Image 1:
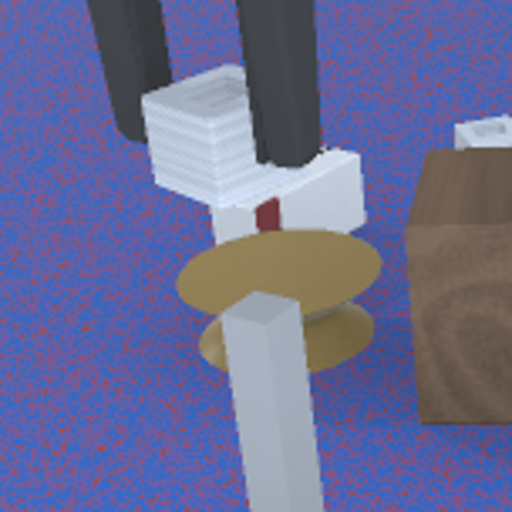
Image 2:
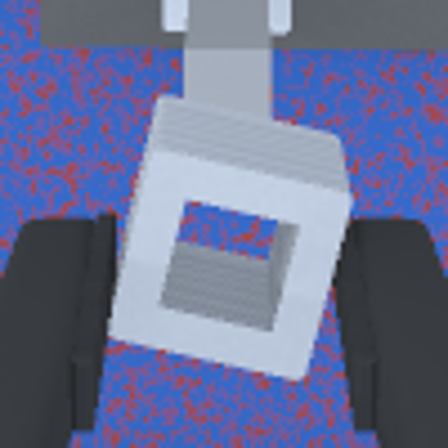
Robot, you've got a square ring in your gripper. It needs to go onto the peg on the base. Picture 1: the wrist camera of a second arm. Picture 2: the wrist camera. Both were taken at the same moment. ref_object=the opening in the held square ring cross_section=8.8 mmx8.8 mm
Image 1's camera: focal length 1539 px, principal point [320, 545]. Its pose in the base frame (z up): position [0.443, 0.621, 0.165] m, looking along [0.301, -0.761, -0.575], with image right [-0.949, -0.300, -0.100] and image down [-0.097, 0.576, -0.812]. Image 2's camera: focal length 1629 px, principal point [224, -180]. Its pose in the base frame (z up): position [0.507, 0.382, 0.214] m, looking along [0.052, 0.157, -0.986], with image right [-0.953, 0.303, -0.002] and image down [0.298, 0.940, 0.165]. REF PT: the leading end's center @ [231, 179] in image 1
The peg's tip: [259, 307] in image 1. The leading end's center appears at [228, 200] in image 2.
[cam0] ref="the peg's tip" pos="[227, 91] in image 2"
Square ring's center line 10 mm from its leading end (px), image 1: [222, 109]
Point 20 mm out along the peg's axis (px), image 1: [242, 178]
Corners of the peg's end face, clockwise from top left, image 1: [220, 313], [254, 290], [299, 300], [265, 324]
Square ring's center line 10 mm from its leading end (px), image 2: [228, 251]
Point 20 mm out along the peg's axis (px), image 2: [227, 170]
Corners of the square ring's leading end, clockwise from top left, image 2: [159, 92], [342, 134], [296, 306], [116, 265]
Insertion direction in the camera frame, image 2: [0.00, -0.17, 0.99]
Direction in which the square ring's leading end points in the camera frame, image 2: [0.00, -0.17, 0.99]
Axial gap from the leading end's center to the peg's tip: 20.8 mm
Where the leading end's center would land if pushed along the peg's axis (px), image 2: [228, 114]
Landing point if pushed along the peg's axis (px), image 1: [250, 314]
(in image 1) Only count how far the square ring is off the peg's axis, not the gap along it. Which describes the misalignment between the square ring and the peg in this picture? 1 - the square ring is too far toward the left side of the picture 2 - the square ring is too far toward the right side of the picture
1
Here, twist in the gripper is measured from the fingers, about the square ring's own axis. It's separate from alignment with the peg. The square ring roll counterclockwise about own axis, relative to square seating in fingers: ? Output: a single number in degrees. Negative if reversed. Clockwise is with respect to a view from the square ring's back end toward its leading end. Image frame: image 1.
-13.7
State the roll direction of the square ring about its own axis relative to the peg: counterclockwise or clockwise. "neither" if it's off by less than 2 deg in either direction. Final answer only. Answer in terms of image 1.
Clockwise
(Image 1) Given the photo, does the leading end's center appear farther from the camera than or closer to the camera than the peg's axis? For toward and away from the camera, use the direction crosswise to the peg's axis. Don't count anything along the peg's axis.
Closer
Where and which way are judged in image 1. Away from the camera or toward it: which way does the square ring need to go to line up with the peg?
away
